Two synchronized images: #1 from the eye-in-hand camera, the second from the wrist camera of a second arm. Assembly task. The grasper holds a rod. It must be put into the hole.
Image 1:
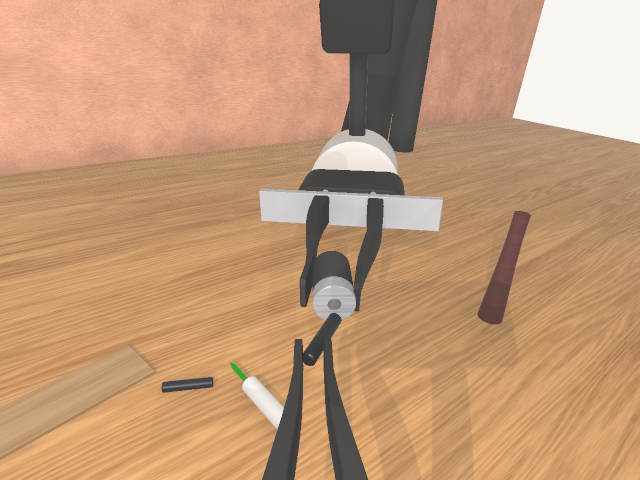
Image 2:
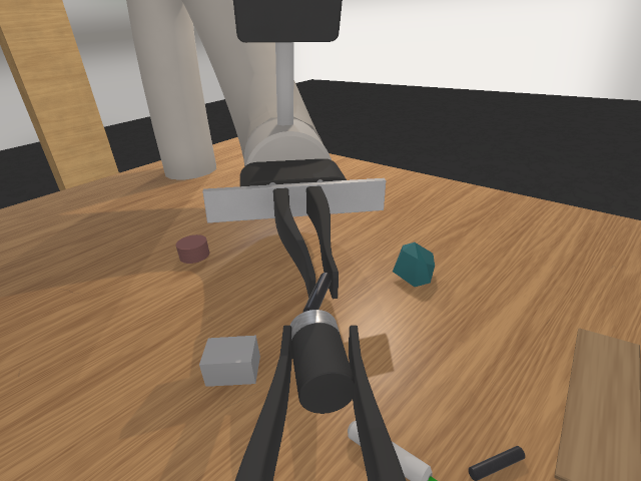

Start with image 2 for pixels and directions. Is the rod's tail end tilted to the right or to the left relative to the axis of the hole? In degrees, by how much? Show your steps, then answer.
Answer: Tip at (309,313)
20 mm back along its center line: (321,287)
If it were straight, that would be at (303,287)
The difference has a component of 17.5 px to the right
At about 2.08 px/mm, that's 17.5 / 2.08 = 8.4 mm
Its tail end leans asin(8.4 / 20) = 25° that way, so its tip points to the left
=> 25° right
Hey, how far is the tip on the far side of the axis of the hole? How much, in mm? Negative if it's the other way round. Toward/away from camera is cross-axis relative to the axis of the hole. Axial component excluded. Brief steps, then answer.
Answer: Image 2: tip at (309,313), hole at (312,328)
Image 1: tip at (335,318), hole at (334,304)
Let g be the gap along the axis, d the offset away from image 2's camera, and s the offset to the right in image 2
s ≈ 0.0 mm
In image 2 it looks 6.7 mm out along the axis: 0.66 g - 0.75 d = 6.7
In image 1 it looks 6.0 mm out along the axis: 0.59 g + 0.78 d - 0.2 s = 6.0
Solving: g = 10.2 mm, d = 0.0 mm
=> 0.0
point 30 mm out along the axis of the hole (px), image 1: (338,348)
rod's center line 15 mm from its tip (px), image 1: (322,338)
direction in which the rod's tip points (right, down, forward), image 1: [0.40, -0.40, 0.82]
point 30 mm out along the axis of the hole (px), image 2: (303,287)
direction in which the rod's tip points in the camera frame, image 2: [-0.27, 0.47, -0.84]
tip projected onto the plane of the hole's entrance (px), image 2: (312,328)
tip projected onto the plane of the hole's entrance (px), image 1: (334,304)
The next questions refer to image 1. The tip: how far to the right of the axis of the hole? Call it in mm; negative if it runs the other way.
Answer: 0.0
